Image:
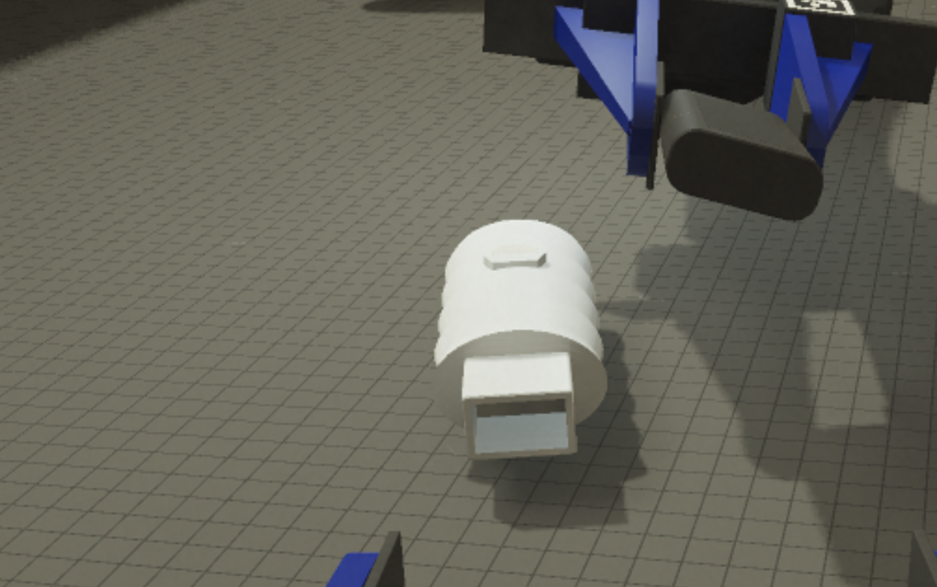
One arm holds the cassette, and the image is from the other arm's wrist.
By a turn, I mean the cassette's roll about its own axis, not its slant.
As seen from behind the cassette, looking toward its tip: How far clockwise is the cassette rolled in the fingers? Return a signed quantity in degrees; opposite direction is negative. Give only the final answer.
-8
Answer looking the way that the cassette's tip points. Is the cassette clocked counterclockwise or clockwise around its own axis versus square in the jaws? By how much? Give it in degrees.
counterclockwise, 8°
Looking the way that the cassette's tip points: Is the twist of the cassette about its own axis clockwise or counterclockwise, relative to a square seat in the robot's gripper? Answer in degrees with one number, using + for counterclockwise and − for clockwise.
8
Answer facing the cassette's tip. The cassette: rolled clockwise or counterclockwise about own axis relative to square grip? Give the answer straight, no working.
clockwise
